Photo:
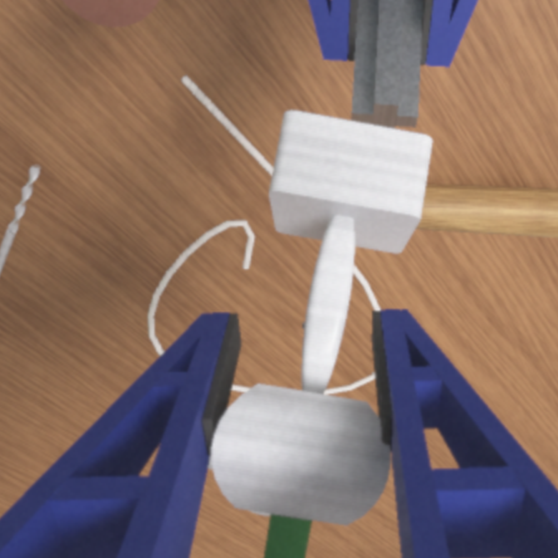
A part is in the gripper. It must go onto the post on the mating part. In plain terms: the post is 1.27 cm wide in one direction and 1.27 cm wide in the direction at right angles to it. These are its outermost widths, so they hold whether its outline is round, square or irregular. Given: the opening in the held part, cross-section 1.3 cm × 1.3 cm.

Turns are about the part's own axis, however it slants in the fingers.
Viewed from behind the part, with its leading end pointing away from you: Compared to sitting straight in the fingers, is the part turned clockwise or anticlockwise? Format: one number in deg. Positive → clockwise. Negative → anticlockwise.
3.1
